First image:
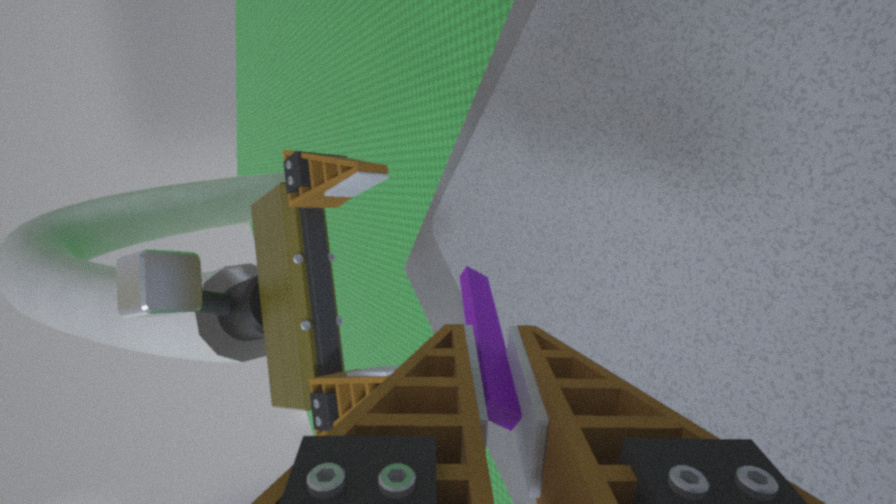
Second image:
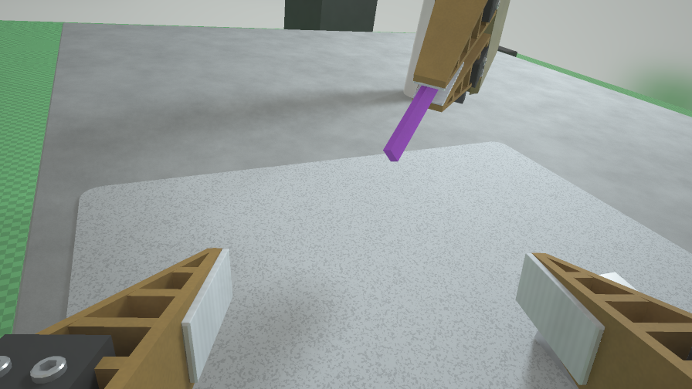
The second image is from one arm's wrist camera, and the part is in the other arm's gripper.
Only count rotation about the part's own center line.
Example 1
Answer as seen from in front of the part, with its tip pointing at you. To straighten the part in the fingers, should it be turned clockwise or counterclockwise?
clockwise
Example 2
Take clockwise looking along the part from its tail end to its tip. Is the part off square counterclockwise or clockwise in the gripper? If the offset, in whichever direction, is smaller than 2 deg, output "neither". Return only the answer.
clockwise
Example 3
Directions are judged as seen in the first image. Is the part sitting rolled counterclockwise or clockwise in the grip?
clockwise
